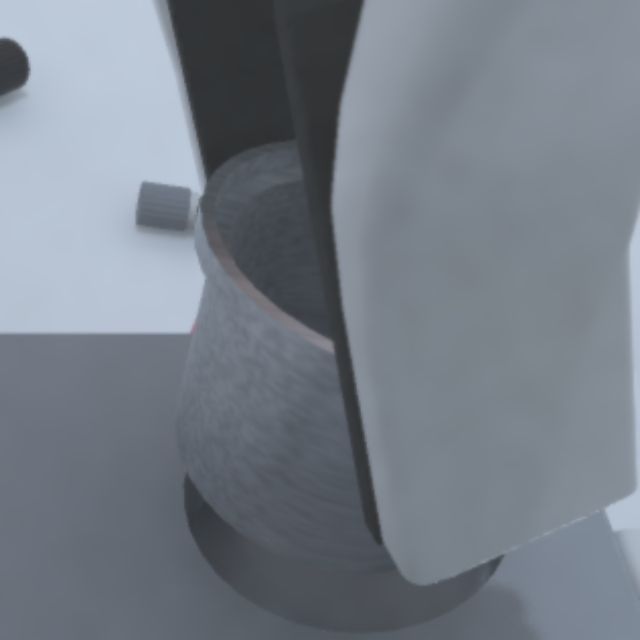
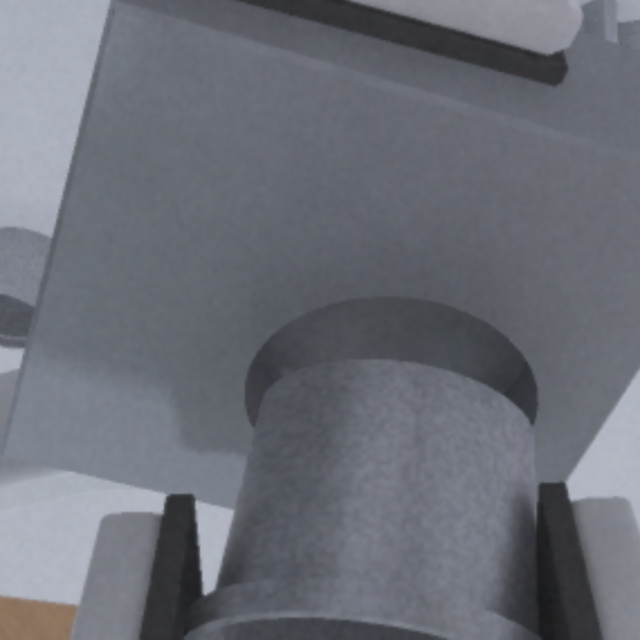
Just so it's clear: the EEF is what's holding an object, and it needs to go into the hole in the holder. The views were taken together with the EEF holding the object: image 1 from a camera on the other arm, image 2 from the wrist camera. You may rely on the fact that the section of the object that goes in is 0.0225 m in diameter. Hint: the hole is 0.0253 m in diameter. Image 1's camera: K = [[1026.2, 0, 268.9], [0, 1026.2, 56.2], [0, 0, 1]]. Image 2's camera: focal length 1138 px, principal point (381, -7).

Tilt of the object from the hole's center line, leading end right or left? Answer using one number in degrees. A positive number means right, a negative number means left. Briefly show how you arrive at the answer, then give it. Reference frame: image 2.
Leading end at (396, 429)
10 mm back along its center line: (381, 556)
If it were straight, that would be at (393, 541)
The difference has a component of 11.3 px left
At about 13.37 px/mm, that's 11.3 / 13.37 = 0.8 mm
Its tail end leans asin(0.8 / 10) = 5° that way, so its leading end points right
So: +5
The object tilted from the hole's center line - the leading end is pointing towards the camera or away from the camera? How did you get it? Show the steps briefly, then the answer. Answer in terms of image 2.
Leading end at (396, 429)
10 mm back along its center line: (381, 556)
If it were straight, that would be at (393, 541)
The difference has a component of 19.1 px away from the camera
At about 8.25 px/mm, that's 19.1 / 8.25 = 2.3 mm
Its tail end leans asin(2.3 / 10) = 13° that way, so its leading end points towards the camera
So: towards
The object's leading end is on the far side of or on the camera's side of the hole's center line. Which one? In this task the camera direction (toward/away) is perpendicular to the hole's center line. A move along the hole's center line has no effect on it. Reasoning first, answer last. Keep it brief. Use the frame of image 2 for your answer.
Image 2: leading end at (396, 429), hole at (390, 403)
Image 1: leading end at (320, 442), hole at (347, 483)
Let g be the gap along the axis, d the offset away from image 2's camera, and s the offset to the right in image 2
s ≈ 0.5 mm
In image 2 it looks 2.0 mm out along the axis: 0.77 g + 0.64 d = 2.0
In image 1 it looks -2.1 mm across the axis (right is positive): 0.92 d - 0.4 s = -2.1
Solving: g = 4.3 mm, d = -2.1 mm
So: camera's side
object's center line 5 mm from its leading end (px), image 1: (338, 392)
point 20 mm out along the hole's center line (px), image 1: (356, 268)
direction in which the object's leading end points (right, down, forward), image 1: [-0.25, 0.88, 0.40]
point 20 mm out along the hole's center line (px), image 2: (384, 633)
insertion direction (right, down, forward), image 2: [0.03, -0.50, 0.86]
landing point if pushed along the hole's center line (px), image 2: (397, 386)
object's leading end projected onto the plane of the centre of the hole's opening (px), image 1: (319, 485)
